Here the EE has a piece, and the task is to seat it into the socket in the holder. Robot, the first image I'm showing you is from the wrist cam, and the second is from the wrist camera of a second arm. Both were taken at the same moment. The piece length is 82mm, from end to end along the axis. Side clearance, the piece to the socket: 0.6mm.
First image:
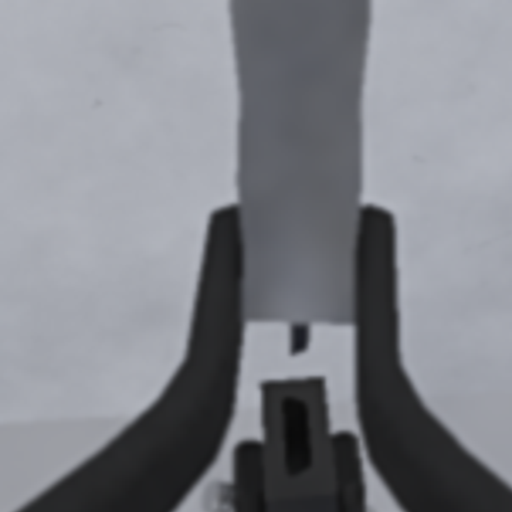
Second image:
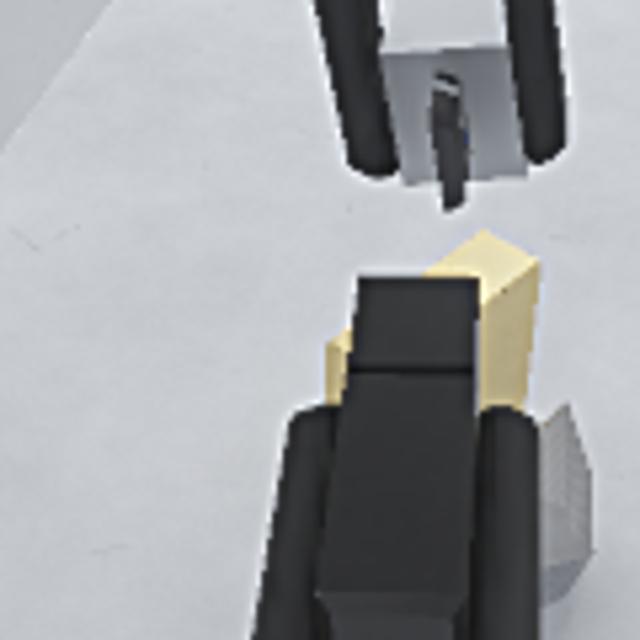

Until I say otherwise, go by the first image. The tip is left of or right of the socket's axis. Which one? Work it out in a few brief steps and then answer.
Tip at (301, 321), socket at (296, 434)
Gap along the axis ≈ 20.0 mm
Pushed straight in, it lands at (305, 442)
Its miss has a component of 8.6 px right
Scale that way ≈ 9.04 px/mm
Offset = 8.6 / 9.04 = 1.0 mm
Answer: right
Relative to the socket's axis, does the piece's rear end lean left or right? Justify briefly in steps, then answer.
Tip at (301, 321)
30 mm back along its center line: (303, 76)
If it were straight, that would be at (293, 79)
The difference has a component of 10.6 px right
At about 12.07 px/mm, that's 10.6 / 12.07 = 0.9 mm
Its rear end leans asin(0.9 / 30) = 2° that way, so its tip points left
Answer: right
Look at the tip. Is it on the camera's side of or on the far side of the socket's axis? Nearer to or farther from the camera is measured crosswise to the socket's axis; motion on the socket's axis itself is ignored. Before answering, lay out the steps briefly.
The first image: tip at (301, 321), socket at (296, 434)
The second image: tip at (448, 169), socket at (422, 361)
Let g be the gap along the axis, d the offset away from the first image's camera, and s the offset to the right in the first image
s ≈ 0.9 mm
In the first image it looks 10.3 mm out along the axis: 0.56 g + 0.83 d - 0.01 s = 10.3
In the second image it looks 14.5 mm out along the axis: 0.68 g - 0.73 d + 0.09 s = 14.5
Solving: g = 20.0 mm, d = -1.1 mm
Answer: camera's side
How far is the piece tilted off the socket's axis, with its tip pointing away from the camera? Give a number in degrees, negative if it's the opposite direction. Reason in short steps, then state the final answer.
Tip at (301, 321)
30 mm back along its center line: (303, 76)
If it were straight, that would be at (293, 79)
The difference has a component of 2.8 px away from the camera
At about 7.25 px/mm, that's 2.8 / 7.25 = 0.4 mm
Its rear end leans asin(0.4 / 30) = 1° that way, so its tip points towards the camera
Answer: -1
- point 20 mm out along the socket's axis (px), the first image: (291, 313)
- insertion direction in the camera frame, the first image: [0.01, 0.83, 0.55]
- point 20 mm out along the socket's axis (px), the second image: (436, 180)
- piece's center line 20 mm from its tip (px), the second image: (464, 35)
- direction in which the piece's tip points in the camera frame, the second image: [-0.04, 0.56, -0.83]
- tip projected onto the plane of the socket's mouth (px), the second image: (435, 349)
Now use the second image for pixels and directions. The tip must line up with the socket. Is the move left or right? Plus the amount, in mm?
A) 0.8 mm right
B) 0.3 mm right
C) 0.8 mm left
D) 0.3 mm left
C
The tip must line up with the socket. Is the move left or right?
left
